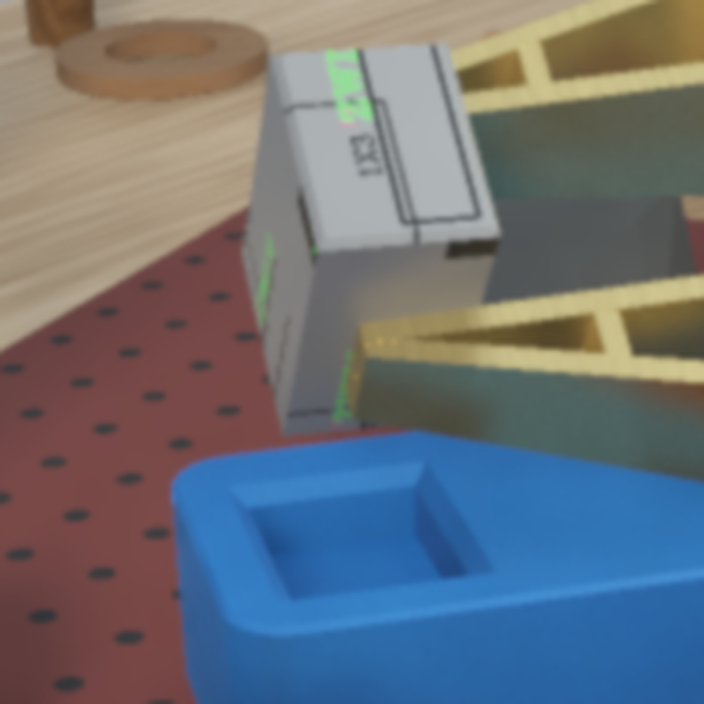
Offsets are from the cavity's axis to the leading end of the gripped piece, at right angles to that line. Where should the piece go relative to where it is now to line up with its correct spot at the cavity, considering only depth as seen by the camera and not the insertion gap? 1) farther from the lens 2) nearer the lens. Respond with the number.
2
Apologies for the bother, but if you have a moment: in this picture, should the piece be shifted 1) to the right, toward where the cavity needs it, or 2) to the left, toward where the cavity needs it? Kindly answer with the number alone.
1
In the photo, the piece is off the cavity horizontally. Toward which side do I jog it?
The right side
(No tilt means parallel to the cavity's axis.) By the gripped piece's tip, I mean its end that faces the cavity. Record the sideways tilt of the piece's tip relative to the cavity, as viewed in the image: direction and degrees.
Left, 9°
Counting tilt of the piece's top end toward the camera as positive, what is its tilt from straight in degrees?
32°
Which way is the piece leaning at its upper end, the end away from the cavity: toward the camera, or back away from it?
Toward the camera
